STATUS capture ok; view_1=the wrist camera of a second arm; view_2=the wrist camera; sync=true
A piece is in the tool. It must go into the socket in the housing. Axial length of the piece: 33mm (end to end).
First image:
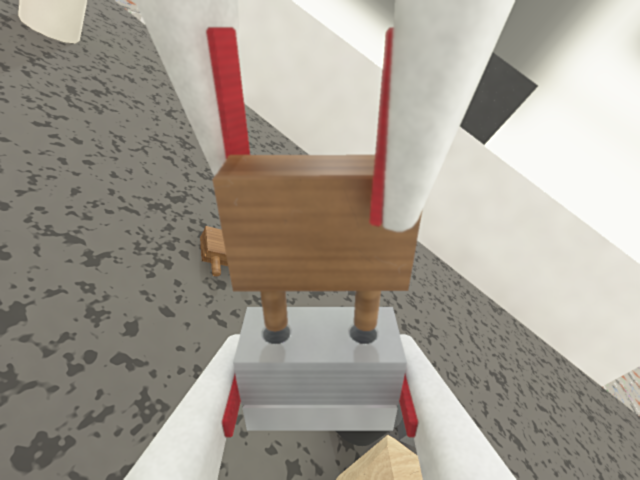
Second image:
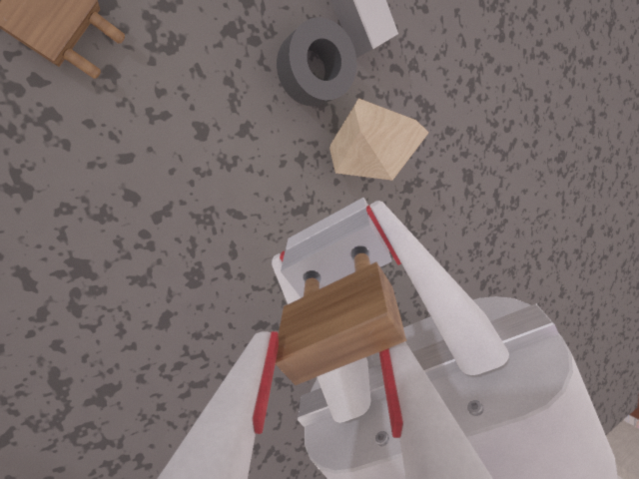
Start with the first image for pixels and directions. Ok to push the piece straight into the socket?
Yes. It's lined up and straight, so push it straight in.
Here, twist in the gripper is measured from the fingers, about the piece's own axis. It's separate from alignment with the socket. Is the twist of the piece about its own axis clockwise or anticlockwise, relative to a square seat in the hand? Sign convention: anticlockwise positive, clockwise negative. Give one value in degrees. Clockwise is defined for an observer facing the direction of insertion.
31
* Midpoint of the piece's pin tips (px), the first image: (320, 324)
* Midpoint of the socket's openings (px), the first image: (319, 332)
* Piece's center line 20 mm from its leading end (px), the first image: (320, 239)
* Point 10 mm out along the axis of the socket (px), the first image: (319, 294)
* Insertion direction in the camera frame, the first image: [0.00, 0.85, 0.53]
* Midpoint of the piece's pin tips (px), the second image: (336, 271)
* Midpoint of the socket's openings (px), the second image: (335, 266)
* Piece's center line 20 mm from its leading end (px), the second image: (337, 314)
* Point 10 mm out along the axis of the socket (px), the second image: (335, 285)
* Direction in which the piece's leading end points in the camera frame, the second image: [0.03, -0.47, 0.88]
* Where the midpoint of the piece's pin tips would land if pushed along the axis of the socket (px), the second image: (336, 266)
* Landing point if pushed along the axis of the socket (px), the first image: (320, 333)
